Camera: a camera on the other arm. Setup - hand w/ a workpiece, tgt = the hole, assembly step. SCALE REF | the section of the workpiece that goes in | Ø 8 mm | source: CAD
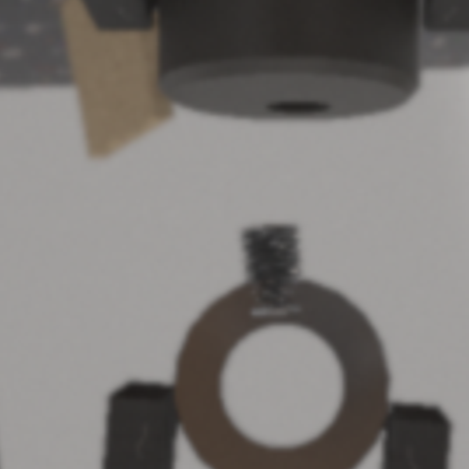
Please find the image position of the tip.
[269, 228]
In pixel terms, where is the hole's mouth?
[298, 107]
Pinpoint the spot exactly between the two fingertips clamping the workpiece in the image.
[282, 398]
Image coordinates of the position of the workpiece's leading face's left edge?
[238, 230]
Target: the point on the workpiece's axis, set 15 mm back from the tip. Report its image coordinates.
[279, 348]
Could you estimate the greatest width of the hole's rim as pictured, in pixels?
65 px
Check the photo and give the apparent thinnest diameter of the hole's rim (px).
12 px
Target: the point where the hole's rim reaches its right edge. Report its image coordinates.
[331, 107]
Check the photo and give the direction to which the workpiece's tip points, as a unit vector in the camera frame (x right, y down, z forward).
[-0.09, -0.99, 0.11]
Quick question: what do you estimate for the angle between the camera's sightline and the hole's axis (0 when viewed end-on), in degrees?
79 degrees
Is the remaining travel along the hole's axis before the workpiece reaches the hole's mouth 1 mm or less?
no
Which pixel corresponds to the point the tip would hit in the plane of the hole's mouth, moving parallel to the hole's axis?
[269, 107]
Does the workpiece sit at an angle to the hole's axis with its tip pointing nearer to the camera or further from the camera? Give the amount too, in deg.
further, 3 degrees
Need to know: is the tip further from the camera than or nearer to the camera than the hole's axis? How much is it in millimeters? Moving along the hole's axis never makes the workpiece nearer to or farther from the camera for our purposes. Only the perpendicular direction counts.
Unclear from this view: somewhere between 3.0 mm nearer and 7.0 mm further. A closer look or another angle would help.
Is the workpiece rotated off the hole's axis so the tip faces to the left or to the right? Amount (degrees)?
left, 5 degrees
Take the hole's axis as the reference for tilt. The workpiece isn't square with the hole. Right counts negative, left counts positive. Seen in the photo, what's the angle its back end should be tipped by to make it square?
5°
